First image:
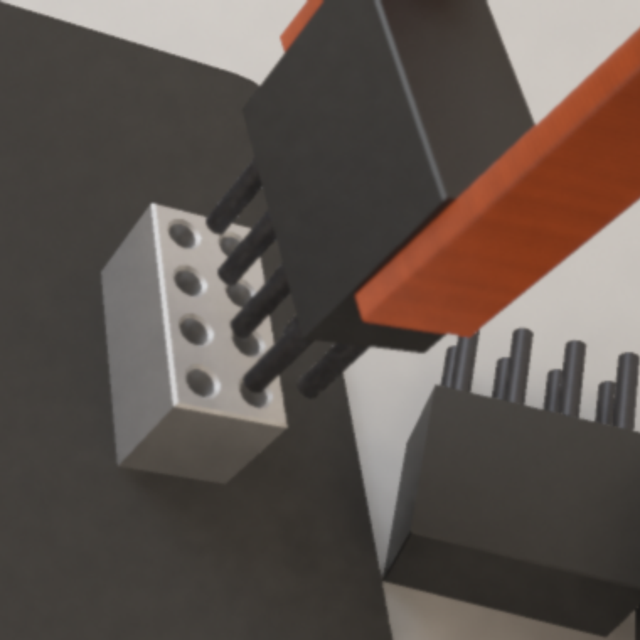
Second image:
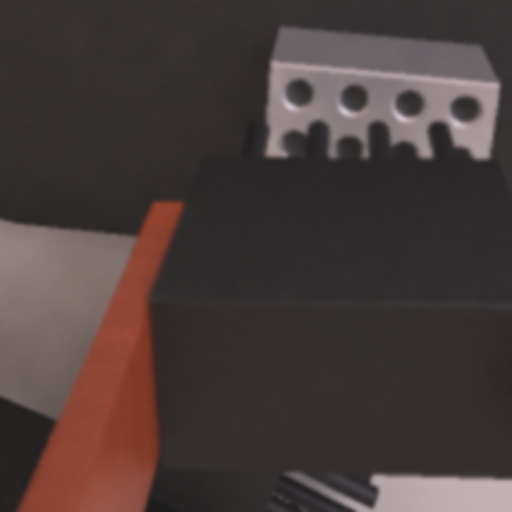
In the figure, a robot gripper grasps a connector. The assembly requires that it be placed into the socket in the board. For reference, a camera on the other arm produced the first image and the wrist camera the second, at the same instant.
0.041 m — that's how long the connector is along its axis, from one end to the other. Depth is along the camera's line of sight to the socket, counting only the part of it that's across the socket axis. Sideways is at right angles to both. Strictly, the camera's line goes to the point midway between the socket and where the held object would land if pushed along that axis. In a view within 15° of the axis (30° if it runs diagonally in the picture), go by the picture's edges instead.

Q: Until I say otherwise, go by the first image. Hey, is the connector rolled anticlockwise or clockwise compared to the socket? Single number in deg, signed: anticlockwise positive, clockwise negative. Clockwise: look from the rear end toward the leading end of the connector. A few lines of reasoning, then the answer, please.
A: Across its leading end, its midline runs from [239, 222] to [283, 393]
Matched to the socket, that would run from [248, 224] to [274, 392]
So it's rolled about 6° anticlockwise
So: 6

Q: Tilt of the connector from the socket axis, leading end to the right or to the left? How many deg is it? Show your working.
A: Leading end at [260, 305]
30 mm back along its center line: [402, 152]
If it were straight, that would be at [402, 152]
The difference has a component of 0.0 px to the left
At about 9.09 px/mm, that's 0.0 / 9.09 = 0.0 mm
Its rear end leans asin(0.0 / 30) = 0° that way
So: 0°

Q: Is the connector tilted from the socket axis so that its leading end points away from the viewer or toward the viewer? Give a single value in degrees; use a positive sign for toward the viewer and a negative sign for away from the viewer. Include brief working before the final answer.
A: If it were straight, the connector would be seen about 49° from end-on
It's seen about 49° from end-on
Its rear end leans 49 - 49 = 0°
So: 0

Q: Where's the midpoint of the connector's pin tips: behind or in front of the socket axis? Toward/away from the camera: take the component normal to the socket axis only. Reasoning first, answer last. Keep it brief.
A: The first image: leading end at [260, 305], socket at [219, 311]
The second image: leading end at [348, 158], socket at [378, 128]
Let g be the gap along the axis, d the offset away from the first image's camera, and s the offset to the right in the first image
s ≈ 3.5 mm
In the first image it looks 4.1 mm out along the axis: 0.73 g + 0.68 d - 0.01 s = 4.1
In the second image it looks -4.4 mm across the axis (right is positive): 0.64 d - 0.77 s = -4.4
Solving: g = 8.1 mm, d = -2.7 mm
So: In front
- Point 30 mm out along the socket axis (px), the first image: [346, 167]
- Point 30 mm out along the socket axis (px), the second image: [390, 251]
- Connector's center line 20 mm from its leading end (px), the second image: [348, 245]
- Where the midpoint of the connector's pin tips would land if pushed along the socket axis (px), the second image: [348, 131]
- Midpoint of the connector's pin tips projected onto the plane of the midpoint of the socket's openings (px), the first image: [228, 339]
